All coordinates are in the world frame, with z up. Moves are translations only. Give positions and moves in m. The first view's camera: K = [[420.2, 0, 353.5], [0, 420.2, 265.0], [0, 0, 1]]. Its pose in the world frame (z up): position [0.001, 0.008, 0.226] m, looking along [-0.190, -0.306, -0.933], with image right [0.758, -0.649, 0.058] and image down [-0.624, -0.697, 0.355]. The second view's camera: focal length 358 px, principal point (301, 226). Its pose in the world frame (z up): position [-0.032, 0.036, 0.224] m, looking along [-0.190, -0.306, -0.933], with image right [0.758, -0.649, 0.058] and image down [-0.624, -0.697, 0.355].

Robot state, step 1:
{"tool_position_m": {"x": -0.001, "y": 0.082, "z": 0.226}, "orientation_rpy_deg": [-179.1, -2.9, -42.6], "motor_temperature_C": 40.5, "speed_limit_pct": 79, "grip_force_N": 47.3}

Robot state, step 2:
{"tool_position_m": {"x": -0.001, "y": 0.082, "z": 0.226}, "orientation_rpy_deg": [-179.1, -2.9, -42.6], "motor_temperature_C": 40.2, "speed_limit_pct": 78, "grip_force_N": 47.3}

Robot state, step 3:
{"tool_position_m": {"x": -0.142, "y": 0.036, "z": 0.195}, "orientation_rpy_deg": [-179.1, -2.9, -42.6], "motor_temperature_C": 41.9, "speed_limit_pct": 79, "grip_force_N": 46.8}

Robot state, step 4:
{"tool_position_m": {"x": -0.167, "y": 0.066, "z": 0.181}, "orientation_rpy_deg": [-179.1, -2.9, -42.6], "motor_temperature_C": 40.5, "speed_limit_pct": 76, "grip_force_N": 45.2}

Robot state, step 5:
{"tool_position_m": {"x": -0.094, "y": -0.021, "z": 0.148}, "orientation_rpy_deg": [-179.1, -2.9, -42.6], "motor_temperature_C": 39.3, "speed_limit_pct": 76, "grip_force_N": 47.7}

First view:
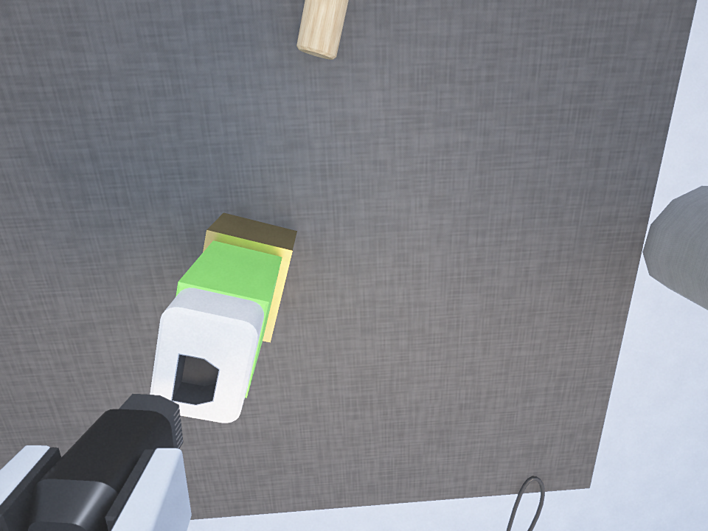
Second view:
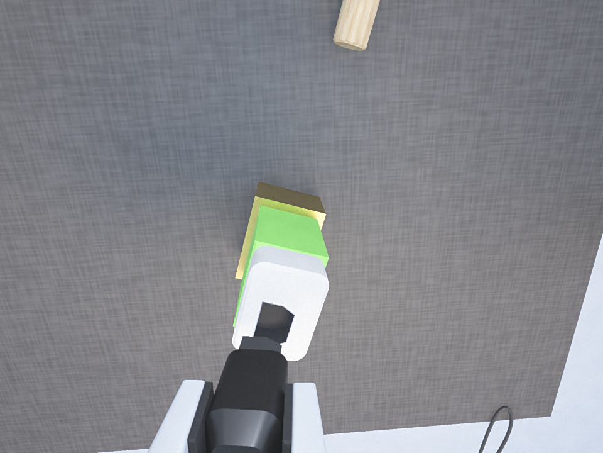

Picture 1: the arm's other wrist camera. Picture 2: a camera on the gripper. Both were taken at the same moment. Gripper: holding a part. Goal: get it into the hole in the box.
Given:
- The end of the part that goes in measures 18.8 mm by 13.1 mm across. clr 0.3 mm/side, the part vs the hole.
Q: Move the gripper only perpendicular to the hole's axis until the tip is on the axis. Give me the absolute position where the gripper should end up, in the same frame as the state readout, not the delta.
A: {"x": -0.093, "y": -0.025, "z": 0.148}
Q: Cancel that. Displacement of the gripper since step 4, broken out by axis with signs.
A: {"x": 0.073, "y": -0.087, "z": -0.033}
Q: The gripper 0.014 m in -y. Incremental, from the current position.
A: {"x": 0.000, "y": -0.014, "z": 0.000}
